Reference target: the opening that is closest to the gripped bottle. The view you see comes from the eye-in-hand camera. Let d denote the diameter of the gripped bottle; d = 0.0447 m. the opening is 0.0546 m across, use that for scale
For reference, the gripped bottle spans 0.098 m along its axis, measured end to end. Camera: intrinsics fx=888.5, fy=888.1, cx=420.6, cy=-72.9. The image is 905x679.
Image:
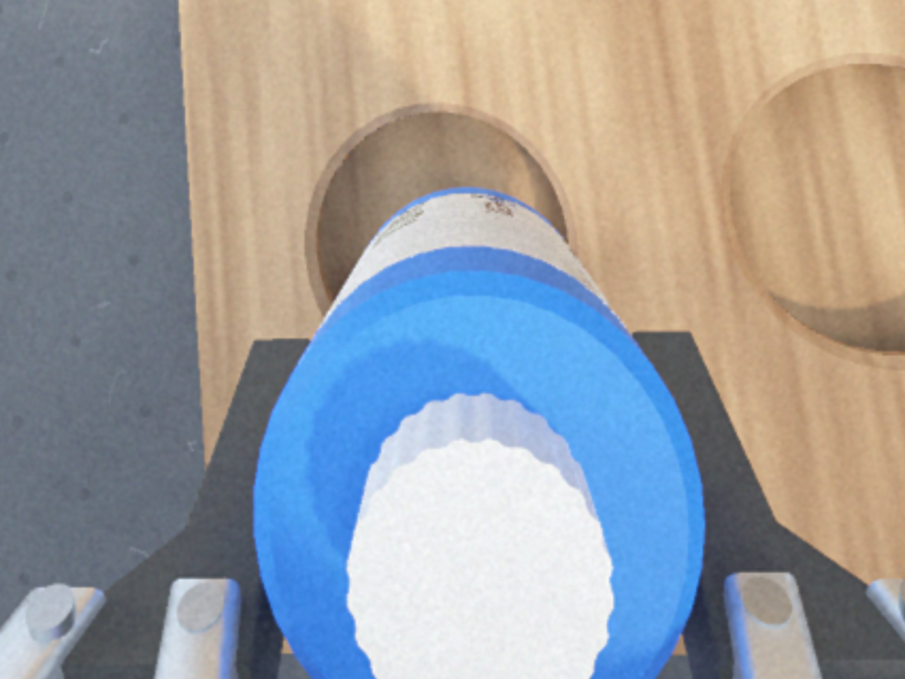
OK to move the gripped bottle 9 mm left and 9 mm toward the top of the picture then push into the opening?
Not yet. Tilt the gripped bottle's back end 10 deg left, pivoting on its leading end. Then make that move, and push it straight in.
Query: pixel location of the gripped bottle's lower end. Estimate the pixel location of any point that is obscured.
(468, 306)
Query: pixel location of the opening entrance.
(436, 244)
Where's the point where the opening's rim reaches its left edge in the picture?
(313, 239)
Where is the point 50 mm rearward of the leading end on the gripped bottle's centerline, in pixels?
(472, 392)
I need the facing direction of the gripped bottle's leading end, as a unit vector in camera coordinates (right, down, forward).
[0.04, 0.18, 0.98]
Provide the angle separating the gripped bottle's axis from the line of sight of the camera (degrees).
13 deg
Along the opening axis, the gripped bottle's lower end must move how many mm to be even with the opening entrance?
Unclear when looking along the axis: roughly 0 to 16 mm. A side view would settle it.
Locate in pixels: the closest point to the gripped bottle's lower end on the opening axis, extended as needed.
(424, 255)
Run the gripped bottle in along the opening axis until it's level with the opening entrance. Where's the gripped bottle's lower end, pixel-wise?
(478, 292)
